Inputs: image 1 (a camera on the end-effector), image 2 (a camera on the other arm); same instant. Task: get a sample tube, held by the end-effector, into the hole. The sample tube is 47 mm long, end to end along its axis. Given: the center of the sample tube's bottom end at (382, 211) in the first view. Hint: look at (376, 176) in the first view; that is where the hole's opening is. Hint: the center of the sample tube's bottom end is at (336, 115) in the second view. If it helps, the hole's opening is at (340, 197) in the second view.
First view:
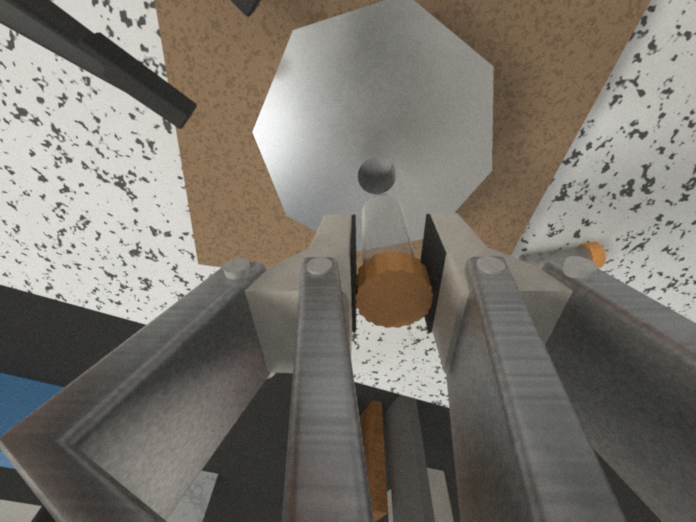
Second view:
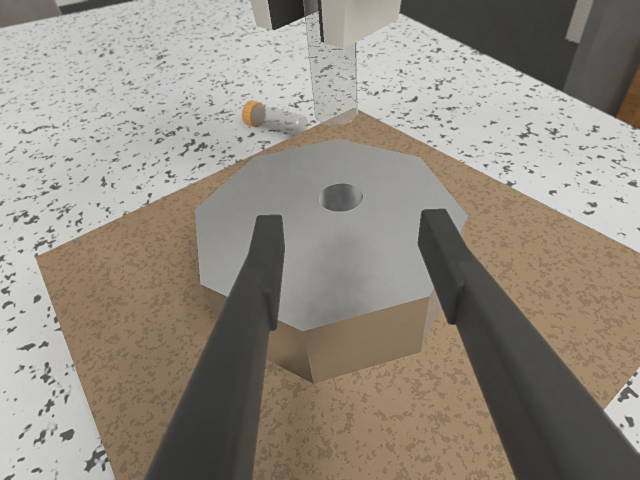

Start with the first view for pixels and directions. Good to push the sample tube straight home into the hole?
Yes. It's lined up and straight, so guide it straight in.
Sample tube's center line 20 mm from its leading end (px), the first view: (386, 240)
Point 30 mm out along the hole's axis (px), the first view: (380, 204)
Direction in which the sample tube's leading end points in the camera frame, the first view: [0.04, -0.57, 0.82]
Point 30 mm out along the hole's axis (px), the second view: (336, 129)
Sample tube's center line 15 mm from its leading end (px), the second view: (333, 72)
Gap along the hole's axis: 35 mm
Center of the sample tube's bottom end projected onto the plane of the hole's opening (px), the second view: (341, 195)
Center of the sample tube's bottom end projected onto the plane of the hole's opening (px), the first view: (377, 178)
